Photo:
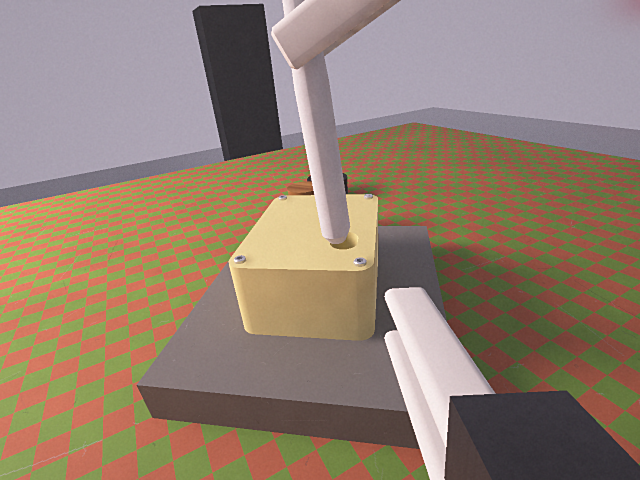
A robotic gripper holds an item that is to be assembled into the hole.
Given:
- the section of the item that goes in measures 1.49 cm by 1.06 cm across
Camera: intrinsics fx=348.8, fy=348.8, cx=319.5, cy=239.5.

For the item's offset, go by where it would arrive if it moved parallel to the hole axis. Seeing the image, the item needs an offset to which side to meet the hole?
The right
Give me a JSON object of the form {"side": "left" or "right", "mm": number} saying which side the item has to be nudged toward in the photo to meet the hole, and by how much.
{"side": "right", "mm": 2.7}
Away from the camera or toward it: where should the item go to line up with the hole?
Away from it
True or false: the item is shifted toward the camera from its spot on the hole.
True
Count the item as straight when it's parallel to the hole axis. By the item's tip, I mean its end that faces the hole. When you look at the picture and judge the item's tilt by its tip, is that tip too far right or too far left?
The tip is too far right.
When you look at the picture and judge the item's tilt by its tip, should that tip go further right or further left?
The tip should go further left.
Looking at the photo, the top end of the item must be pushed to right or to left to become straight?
right
